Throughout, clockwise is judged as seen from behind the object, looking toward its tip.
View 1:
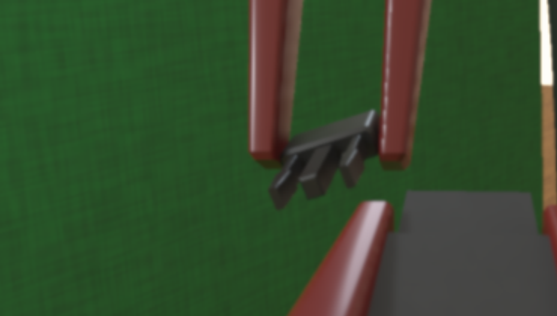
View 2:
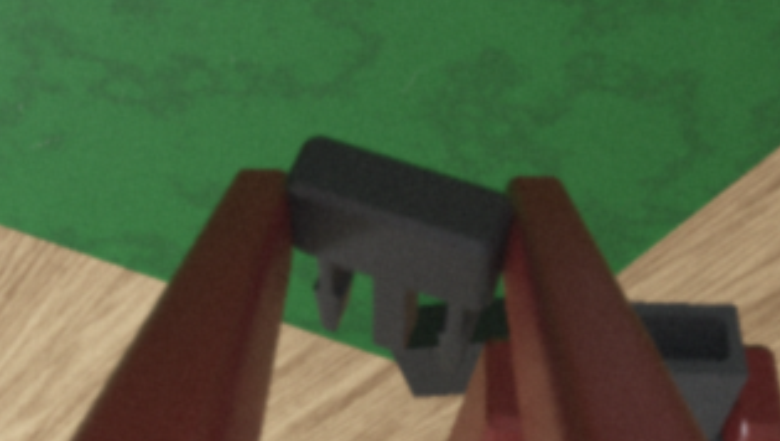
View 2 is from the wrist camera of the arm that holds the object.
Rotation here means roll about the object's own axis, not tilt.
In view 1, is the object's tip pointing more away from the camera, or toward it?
Toward

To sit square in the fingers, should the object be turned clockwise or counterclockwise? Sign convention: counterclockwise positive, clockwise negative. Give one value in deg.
19

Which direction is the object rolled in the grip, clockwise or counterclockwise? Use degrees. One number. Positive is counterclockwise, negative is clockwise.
-19
